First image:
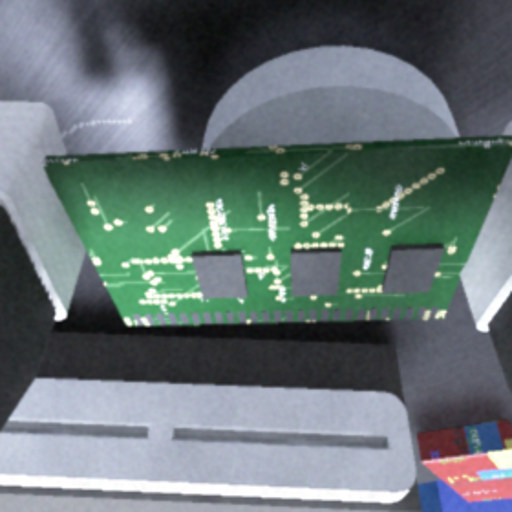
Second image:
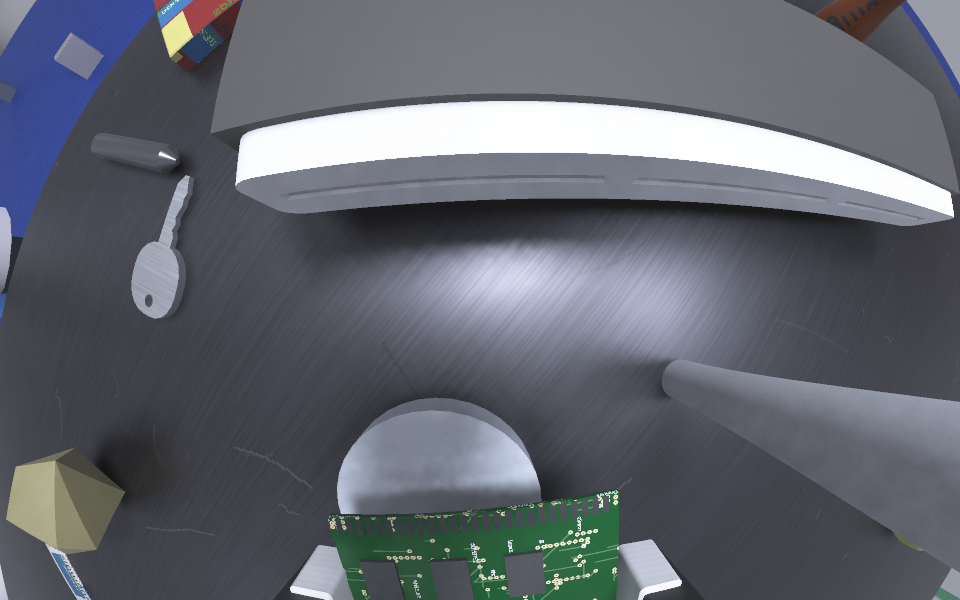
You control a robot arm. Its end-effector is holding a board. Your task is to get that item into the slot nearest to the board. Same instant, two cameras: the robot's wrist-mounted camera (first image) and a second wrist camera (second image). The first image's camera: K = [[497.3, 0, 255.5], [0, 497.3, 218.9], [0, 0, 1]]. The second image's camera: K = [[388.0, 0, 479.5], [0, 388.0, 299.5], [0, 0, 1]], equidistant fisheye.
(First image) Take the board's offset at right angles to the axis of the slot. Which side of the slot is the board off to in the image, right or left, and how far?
Left, 2 mm
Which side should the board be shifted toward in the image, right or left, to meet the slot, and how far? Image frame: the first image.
Right, 2 mm
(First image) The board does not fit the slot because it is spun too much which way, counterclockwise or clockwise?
counterclockwise
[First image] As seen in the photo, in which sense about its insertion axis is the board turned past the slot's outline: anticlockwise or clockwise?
anticlockwise
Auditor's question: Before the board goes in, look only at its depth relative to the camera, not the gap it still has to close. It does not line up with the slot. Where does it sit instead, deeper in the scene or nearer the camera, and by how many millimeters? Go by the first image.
Deeper in the scene, 1 mm
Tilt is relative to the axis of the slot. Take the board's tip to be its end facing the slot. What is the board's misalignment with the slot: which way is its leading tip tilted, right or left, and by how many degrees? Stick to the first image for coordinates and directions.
Right, 3.8 degrees
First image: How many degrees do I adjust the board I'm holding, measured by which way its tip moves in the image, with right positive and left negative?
-3.8°
